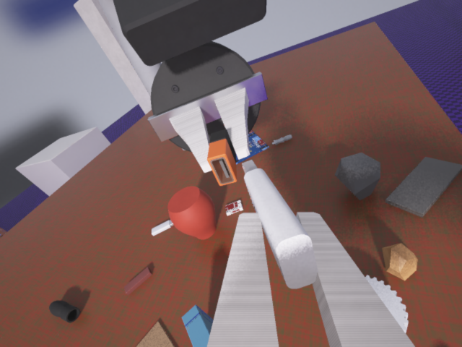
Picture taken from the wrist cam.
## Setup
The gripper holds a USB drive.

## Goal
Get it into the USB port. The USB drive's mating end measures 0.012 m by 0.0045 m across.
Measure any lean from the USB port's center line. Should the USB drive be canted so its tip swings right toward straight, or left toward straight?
Right
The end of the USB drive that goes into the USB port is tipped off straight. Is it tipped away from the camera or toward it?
away
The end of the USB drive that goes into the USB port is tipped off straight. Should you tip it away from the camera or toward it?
toward
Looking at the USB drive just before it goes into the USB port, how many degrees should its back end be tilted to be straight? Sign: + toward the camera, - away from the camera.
-15°
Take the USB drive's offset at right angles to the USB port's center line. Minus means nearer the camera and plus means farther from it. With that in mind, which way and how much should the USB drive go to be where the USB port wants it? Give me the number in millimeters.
+2.9 mm
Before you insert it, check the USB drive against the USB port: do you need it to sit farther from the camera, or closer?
Farther
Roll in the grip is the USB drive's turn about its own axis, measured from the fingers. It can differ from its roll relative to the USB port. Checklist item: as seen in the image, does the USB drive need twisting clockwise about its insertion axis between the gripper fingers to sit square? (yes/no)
Yes
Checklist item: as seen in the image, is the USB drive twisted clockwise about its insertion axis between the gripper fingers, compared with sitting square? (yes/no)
No
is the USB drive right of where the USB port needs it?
yes
